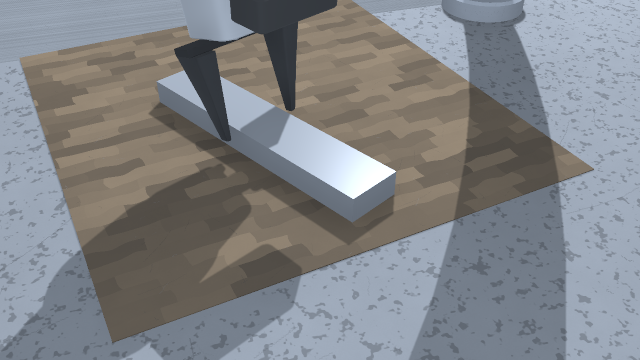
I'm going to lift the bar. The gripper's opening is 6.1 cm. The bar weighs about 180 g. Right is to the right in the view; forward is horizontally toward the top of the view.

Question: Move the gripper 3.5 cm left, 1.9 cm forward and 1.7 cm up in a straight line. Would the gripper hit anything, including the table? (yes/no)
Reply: no
